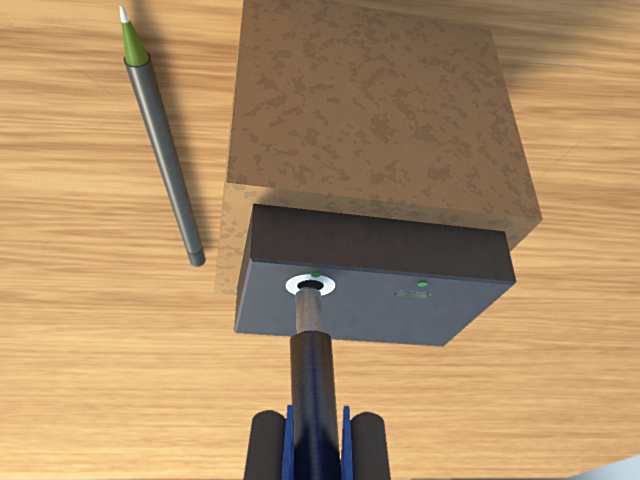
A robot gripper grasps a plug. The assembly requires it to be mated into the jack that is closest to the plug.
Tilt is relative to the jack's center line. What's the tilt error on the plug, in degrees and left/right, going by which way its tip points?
2° left
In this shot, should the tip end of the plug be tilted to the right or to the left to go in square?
It should be tilted to the right.
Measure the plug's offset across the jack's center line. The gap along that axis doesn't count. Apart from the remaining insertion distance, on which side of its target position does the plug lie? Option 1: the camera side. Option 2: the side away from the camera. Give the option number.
1
